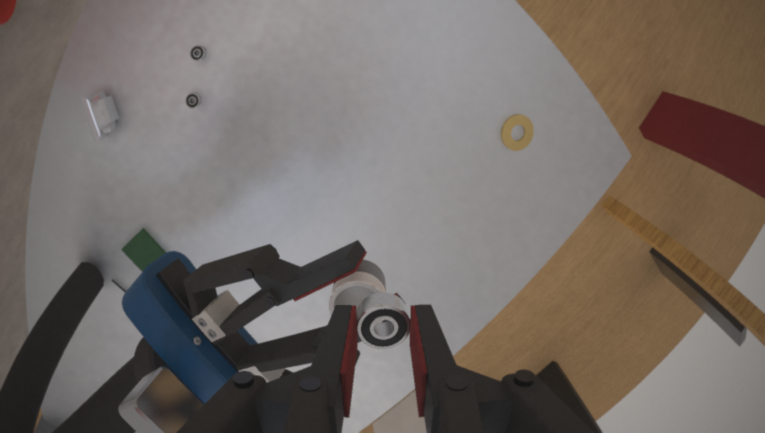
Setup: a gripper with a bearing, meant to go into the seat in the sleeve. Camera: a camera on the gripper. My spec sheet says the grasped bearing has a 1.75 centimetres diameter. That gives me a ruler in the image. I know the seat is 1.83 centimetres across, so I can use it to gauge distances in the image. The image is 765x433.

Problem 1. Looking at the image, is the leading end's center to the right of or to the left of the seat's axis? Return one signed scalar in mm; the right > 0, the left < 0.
8.7
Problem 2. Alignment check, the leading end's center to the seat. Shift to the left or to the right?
left
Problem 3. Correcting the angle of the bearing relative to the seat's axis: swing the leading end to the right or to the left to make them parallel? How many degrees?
3 degrees right
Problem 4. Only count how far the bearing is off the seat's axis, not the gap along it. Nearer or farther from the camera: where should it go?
farther
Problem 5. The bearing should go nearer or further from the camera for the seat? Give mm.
Further, 3.6 mm.
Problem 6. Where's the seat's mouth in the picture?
(357, 308)
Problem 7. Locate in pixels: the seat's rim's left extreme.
(333, 307)
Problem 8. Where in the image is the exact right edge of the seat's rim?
(382, 308)
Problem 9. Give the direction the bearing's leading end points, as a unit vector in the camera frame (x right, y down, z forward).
[-0.08, -0.26, 0.96]
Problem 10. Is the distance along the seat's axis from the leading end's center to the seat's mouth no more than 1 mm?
no
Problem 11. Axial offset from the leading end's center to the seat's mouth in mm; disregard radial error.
11.1 mm
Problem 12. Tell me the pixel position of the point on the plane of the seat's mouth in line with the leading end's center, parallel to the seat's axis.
(381, 300)
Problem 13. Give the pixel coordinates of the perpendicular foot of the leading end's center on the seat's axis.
(356, 322)
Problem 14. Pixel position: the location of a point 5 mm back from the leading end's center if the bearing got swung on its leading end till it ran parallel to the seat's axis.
(382, 322)
